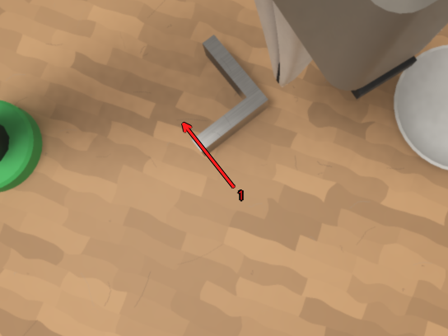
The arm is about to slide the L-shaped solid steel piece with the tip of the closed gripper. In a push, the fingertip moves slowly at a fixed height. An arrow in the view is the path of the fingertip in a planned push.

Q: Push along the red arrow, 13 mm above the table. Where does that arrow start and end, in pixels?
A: From (233, 186) to (183, 123)

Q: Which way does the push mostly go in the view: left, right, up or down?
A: up

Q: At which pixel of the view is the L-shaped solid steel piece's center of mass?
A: (231, 98)

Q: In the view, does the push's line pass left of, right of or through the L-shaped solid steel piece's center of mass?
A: Left of it

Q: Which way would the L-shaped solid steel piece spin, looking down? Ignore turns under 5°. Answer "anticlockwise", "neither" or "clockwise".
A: clockwise
